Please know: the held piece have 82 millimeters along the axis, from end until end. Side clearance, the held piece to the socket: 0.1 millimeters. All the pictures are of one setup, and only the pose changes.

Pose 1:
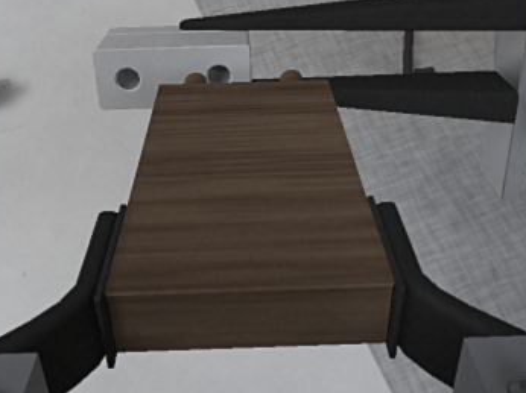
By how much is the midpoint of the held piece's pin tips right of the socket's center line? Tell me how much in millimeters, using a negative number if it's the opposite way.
+20

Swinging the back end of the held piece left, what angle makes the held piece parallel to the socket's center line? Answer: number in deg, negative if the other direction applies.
0

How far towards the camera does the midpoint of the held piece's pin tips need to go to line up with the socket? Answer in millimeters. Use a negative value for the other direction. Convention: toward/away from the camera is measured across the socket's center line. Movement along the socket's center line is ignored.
-4

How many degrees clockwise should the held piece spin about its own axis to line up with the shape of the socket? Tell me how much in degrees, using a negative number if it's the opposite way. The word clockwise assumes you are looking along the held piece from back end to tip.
0

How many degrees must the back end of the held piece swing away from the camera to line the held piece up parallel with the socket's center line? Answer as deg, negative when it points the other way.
-5

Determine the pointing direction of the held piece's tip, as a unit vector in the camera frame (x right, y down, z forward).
[-0.02, -0.44, 0.90]

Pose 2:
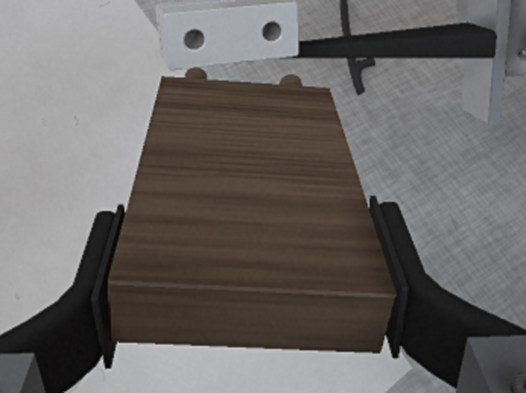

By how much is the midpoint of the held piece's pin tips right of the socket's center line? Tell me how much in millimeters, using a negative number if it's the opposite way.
-5

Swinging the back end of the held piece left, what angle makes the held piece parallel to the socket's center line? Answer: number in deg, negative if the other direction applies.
-14

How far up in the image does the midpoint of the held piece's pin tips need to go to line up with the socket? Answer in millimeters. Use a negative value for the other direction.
+6

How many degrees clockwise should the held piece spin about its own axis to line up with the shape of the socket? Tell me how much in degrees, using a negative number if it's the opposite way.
-6

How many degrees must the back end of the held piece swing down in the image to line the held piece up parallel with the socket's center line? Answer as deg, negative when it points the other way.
-10

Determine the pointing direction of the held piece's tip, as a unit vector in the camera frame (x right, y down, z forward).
[-0.02, -0.44, 0.90]

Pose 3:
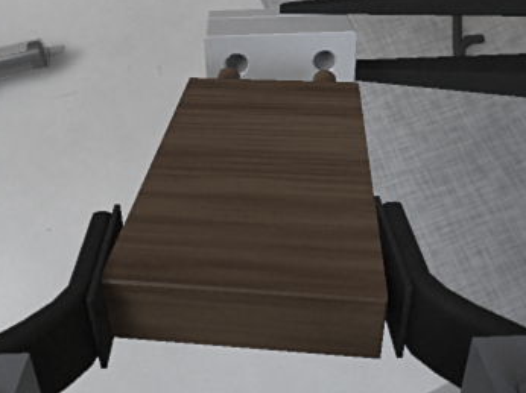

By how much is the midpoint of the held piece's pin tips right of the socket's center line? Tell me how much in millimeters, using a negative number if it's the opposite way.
-2

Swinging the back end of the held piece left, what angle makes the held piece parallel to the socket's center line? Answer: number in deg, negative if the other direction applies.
-8

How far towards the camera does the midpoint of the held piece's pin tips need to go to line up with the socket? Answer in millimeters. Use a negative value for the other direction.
-2

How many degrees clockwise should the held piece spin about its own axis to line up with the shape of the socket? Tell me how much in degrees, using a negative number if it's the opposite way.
0

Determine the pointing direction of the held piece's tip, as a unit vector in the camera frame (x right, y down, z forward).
[0.11, -0.45, 0.88]

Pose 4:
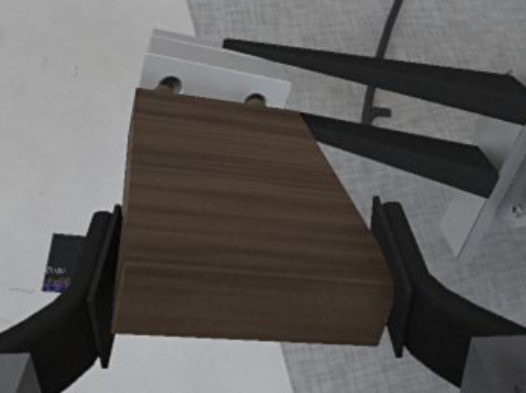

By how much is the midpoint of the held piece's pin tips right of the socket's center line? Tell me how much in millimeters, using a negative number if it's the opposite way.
-1

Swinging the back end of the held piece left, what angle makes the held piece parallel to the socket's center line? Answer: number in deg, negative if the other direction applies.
+5

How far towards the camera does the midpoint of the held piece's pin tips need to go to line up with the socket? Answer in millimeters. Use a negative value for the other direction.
-4

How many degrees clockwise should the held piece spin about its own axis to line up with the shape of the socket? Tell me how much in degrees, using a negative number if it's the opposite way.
+1

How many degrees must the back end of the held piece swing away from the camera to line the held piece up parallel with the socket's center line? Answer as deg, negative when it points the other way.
+4

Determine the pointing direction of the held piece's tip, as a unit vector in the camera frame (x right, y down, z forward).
[-0.16, -0.34, 0.93]

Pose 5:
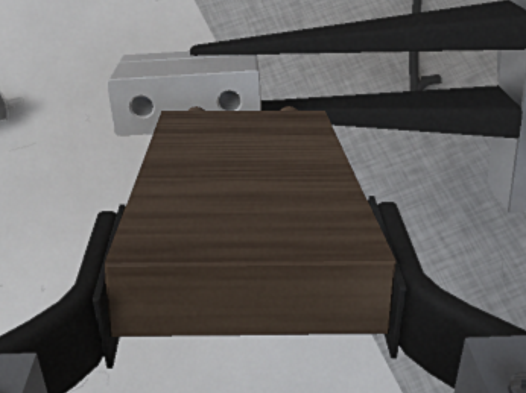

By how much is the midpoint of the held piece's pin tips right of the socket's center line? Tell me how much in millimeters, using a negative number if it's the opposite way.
+17

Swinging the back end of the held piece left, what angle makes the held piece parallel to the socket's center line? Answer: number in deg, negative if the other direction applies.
0

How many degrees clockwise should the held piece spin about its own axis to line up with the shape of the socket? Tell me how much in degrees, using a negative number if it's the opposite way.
-4

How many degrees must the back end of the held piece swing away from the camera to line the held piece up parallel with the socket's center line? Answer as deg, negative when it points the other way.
+5

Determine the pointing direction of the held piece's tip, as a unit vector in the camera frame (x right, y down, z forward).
[-0.03, -0.27, 0.96]

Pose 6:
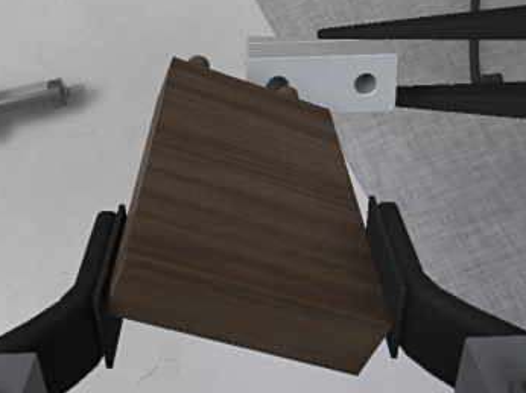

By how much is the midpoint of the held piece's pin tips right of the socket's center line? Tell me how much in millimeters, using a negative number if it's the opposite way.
-22

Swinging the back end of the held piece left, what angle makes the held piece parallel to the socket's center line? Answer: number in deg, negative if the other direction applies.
-1

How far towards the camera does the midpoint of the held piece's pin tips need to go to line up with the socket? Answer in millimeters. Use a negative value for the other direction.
-11

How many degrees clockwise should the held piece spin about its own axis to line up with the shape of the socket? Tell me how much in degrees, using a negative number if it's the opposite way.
-23

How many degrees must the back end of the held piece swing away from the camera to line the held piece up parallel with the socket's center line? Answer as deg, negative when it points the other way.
-5

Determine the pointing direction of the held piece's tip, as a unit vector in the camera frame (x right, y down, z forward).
[-0.02, -0.44, 0.90]

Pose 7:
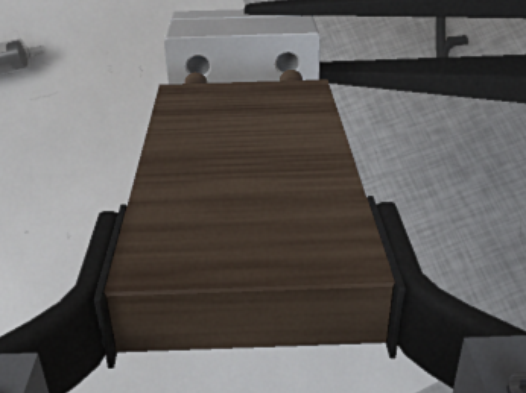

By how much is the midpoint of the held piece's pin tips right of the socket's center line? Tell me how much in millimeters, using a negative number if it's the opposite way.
0

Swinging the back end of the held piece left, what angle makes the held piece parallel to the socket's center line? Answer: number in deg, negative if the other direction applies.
0

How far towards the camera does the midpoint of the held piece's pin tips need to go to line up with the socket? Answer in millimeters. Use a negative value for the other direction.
0

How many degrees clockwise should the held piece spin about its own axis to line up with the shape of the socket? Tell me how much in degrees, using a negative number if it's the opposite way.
0

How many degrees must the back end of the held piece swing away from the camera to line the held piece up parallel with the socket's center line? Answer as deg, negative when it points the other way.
0

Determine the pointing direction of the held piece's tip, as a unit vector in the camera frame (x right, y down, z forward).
[-0.02, -0.44, 0.90]
